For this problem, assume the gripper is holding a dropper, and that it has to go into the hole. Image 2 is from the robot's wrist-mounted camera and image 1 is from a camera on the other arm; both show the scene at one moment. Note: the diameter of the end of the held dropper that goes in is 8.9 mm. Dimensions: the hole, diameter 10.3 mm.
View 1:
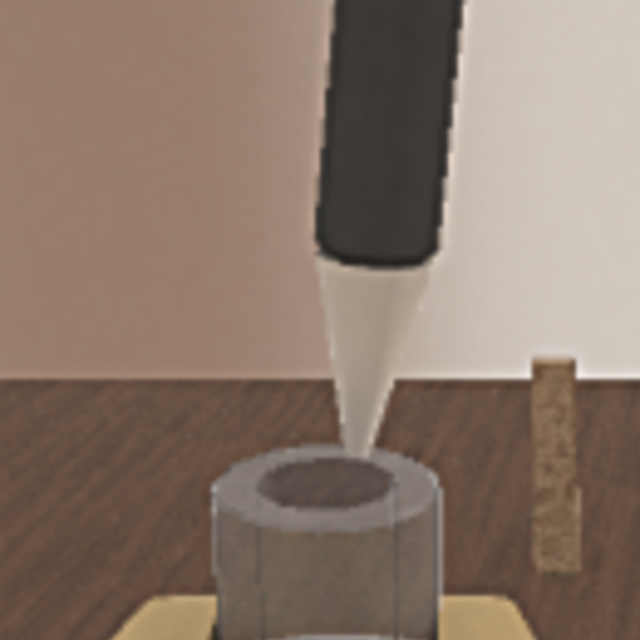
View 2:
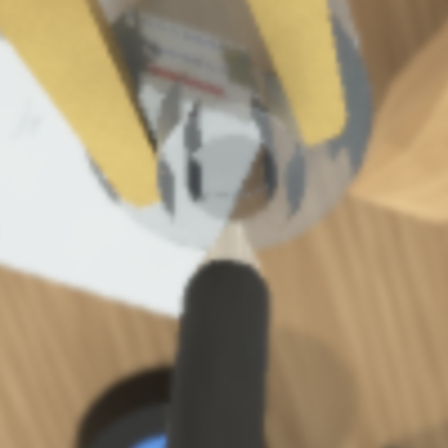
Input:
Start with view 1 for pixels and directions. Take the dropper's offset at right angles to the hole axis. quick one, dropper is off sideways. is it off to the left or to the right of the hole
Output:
to the right

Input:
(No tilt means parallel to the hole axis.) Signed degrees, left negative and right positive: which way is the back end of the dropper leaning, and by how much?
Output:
+6°

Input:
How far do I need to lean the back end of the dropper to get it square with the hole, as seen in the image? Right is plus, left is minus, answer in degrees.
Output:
-6°

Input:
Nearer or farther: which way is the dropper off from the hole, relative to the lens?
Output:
Farther

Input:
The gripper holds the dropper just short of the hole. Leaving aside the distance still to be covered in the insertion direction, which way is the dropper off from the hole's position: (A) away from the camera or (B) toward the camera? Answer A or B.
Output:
A

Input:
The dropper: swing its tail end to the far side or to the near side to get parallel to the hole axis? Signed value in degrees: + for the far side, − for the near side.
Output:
-4

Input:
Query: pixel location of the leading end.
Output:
[356, 454]

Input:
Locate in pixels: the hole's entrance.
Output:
[325, 483]

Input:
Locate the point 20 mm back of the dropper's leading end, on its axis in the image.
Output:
[380, 197]

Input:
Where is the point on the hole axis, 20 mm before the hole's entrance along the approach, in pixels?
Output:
[319, 223]

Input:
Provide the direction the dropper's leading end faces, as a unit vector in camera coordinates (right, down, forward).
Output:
[-0.10, 0.96, 0.28]

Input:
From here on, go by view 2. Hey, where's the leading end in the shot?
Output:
[233, 227]

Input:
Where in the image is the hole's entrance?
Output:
[232, 177]

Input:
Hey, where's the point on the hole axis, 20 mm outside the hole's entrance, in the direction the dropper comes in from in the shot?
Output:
[237, 245]

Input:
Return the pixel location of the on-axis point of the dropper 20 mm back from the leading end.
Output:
[225, 315]

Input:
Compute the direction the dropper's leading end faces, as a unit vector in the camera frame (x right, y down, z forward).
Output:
[-0.02, -0.52, 0.85]

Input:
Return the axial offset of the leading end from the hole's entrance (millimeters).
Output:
0.2 mm

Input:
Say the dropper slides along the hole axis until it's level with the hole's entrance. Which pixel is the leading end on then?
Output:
[233, 227]

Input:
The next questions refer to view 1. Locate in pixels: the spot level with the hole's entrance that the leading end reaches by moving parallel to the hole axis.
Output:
[356, 456]
